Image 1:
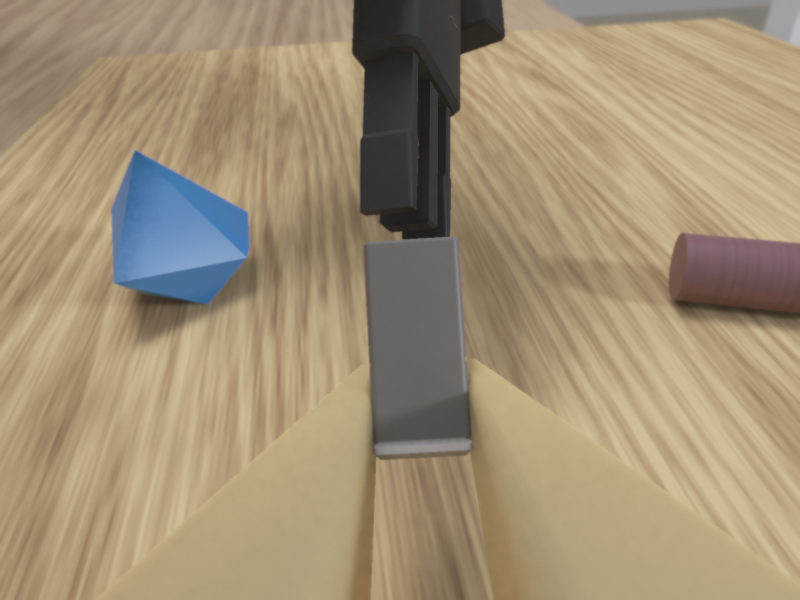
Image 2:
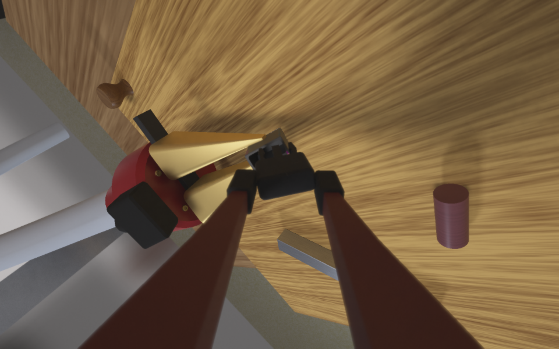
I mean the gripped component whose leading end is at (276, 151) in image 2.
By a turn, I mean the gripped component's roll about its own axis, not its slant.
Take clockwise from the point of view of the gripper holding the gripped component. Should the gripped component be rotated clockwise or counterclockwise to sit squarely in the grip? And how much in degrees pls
11 degrees clockwise

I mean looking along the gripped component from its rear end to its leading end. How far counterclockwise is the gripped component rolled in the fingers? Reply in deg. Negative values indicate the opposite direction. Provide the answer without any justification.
+11
